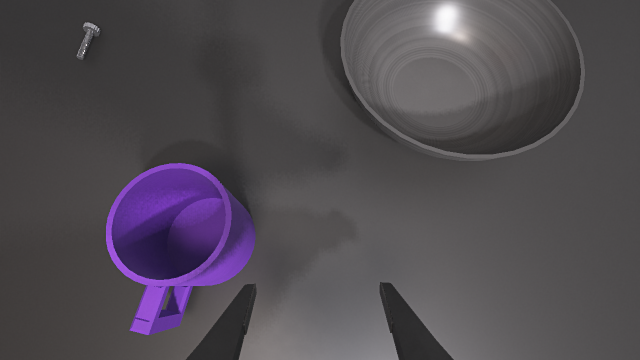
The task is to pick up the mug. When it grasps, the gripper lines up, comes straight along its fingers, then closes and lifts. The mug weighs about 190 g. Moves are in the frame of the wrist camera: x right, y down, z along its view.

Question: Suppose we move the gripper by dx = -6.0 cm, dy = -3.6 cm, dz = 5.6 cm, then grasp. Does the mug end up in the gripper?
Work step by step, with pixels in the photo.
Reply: Open fingertips: (185, 208) and (278, 207)
Their height above the table: 5.3 cm
Way in: clear.
The fingers overlap it by 3.4 cm from their tips.
Width at the pads: 0.6 cm
Once gripped, the pads press on it about 10° from head-on.
Weight: about 190 g
Center of mass: (193, 240)
The pads can hold that.
Answer: Yes.

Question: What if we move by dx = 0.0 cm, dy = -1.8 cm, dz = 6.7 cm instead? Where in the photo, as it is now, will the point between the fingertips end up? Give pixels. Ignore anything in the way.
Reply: (318, 231)

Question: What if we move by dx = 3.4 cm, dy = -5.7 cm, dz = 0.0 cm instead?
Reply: (384, 177)

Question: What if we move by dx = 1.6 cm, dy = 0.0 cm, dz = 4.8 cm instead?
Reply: (343, 263)

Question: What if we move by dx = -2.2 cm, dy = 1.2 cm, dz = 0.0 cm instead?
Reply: (276, 309)

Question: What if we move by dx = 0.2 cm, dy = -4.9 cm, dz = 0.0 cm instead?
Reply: (322, 192)

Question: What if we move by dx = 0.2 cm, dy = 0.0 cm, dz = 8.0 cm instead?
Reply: (320, 252)

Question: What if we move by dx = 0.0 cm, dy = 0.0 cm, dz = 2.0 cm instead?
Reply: (318, 275)

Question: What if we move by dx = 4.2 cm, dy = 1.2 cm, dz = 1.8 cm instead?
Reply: (391, 296)
